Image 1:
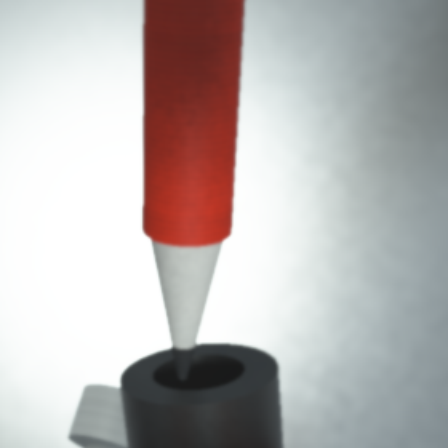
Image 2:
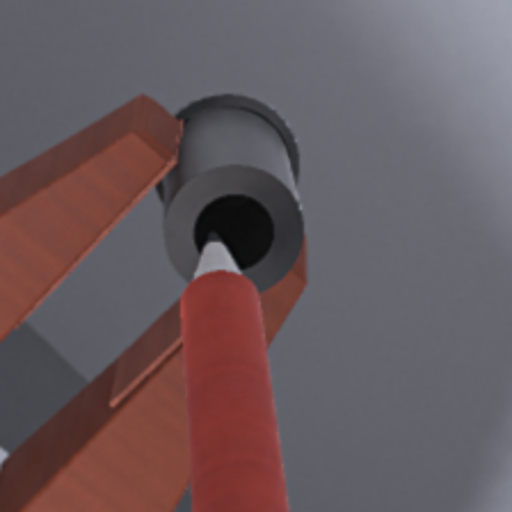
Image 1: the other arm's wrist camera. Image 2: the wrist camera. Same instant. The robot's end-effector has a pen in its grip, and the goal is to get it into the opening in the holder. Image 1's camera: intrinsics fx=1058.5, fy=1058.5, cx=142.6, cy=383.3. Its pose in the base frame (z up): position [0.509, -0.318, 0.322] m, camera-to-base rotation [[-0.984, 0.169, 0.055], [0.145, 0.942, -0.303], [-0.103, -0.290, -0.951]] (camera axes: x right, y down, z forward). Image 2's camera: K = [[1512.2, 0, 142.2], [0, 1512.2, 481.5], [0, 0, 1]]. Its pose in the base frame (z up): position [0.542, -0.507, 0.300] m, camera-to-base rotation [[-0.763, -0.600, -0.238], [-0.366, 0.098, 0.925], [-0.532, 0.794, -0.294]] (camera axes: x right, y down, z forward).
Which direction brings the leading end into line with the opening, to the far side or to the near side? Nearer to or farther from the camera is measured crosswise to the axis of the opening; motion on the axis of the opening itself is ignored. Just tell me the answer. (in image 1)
Far side
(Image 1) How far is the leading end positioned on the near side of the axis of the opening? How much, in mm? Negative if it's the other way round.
1.7
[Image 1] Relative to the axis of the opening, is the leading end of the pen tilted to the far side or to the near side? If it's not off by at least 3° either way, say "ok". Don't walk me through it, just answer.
Far side
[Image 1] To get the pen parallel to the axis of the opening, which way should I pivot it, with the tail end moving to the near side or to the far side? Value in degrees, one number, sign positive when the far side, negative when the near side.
5.7
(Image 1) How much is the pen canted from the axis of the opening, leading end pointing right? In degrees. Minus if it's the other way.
-6.6
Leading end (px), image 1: (182, 377)
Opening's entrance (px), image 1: (198, 371)
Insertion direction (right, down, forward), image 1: [0.11, 0.91, 0.39]
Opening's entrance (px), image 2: (233, 233)
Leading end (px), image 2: (213, 235)
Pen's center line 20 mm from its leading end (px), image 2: (222, 325)
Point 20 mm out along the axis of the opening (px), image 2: (241, 297)
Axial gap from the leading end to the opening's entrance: 0.2 mm
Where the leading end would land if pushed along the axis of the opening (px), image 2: (213, 234)
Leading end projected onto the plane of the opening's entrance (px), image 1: (182, 379)
